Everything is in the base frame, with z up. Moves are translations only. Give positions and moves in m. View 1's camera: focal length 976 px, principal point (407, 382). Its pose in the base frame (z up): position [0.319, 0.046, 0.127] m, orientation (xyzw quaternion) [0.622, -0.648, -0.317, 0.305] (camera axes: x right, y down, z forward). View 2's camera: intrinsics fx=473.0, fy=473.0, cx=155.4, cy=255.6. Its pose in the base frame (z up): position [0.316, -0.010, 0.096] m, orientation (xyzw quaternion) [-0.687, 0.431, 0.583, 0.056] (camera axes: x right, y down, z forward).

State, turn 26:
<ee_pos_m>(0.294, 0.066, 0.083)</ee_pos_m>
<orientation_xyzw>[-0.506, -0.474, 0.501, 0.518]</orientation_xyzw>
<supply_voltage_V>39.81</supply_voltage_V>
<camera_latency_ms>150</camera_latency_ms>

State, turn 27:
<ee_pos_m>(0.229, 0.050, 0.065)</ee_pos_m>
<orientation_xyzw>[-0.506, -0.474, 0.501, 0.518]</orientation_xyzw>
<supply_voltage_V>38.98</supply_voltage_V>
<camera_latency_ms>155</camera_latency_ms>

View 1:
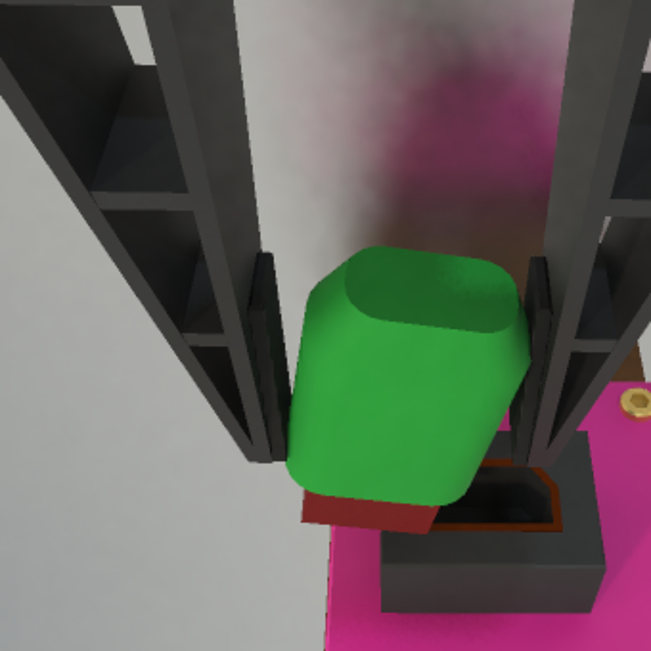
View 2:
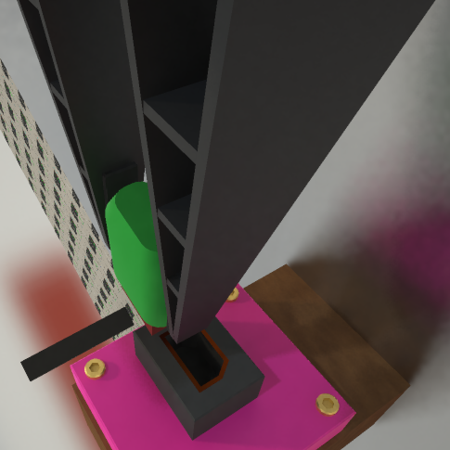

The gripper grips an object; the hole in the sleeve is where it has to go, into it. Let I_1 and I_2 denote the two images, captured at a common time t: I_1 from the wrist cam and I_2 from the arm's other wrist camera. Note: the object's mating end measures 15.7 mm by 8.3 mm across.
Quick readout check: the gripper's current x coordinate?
0.229 m
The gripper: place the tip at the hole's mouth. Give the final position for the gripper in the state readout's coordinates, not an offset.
(0.223, 0.034, 0.061)
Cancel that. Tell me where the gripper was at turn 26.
(0.294, 0.066, 0.083)
